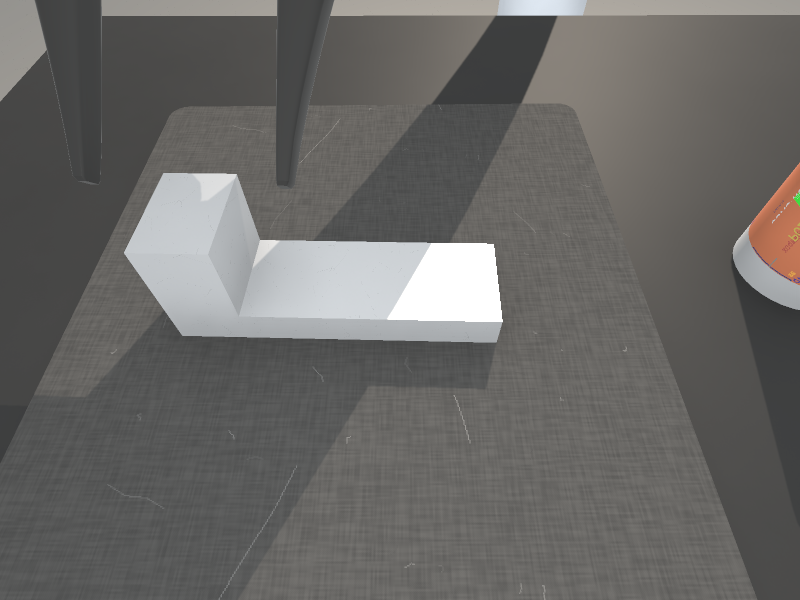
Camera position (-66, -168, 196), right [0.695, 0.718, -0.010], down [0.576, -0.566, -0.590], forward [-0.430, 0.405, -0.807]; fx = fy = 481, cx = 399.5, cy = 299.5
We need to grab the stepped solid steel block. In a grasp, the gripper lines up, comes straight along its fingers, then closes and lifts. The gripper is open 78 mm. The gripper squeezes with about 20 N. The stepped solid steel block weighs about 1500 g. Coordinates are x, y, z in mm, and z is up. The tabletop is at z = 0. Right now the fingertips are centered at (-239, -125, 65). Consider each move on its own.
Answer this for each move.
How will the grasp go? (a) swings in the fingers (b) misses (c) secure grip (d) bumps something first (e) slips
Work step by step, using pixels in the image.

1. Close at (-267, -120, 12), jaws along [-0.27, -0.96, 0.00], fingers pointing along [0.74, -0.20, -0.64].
Open fingertips: (128, 261) and (274, 208)
Their height above the table: 12 mm
Way in: clear.
Between the pads: nothing. They close 8 mm short of it.
Answer: b

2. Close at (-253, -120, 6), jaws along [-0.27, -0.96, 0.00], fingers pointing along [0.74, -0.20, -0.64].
Open fingertips: (147, 285) and (292, 230)
Their height above the table: 6 mm
Way in: clear.
The fingers overlap it by 12 mm from their tips.
They meet a corner or a slope.
That's too steep for friction to hold.
Answer: e
